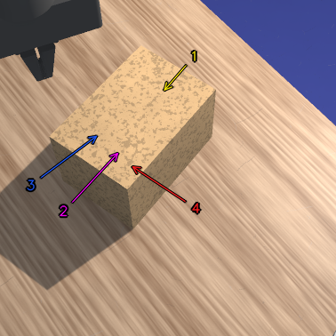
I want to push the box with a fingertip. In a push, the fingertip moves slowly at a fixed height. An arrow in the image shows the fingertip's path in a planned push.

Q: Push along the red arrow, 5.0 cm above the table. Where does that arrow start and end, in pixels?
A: From (185, 201) to (132, 166)

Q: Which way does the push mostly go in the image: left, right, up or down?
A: left

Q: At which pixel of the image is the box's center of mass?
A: (137, 136)

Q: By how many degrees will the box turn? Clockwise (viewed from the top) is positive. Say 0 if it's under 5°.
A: 21
